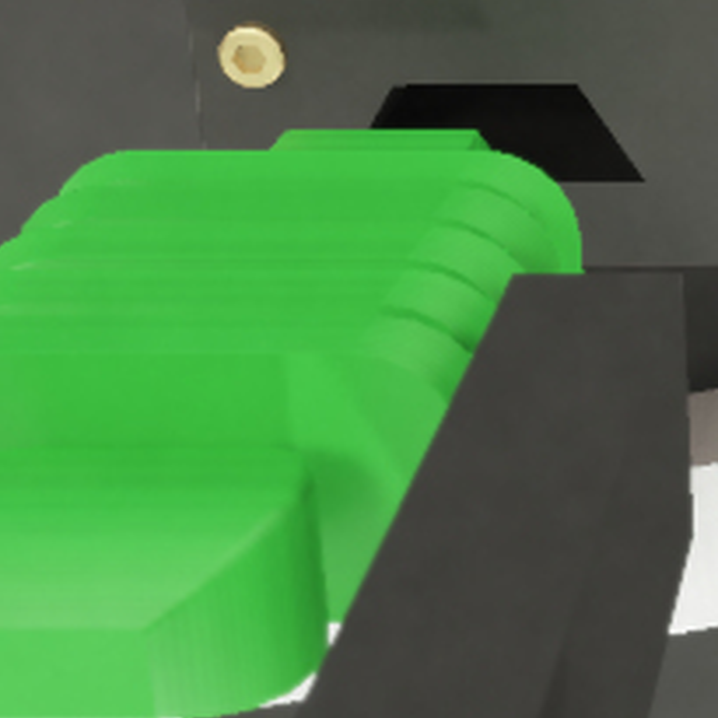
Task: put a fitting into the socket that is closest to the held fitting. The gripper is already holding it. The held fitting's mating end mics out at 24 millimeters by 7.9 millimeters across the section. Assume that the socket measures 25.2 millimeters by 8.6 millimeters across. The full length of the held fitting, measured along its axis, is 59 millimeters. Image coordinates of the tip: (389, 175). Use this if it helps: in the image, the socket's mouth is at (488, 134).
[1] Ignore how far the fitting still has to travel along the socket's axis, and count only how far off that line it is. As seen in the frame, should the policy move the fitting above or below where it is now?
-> Below

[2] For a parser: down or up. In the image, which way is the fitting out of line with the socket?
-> up

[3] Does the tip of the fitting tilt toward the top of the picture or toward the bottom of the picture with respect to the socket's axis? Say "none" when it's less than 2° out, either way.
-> none

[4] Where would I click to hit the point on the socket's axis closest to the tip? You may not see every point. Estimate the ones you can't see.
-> (455, 189)

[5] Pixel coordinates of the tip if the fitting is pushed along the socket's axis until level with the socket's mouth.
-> (426, 120)

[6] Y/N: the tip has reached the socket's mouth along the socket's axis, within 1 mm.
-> no

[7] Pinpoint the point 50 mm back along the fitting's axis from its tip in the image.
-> (122, 568)

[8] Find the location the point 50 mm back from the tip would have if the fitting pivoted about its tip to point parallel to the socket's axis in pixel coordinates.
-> (122, 568)

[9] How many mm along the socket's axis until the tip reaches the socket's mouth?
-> 10.6 mm

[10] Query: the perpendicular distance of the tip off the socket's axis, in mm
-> 5.1 mm
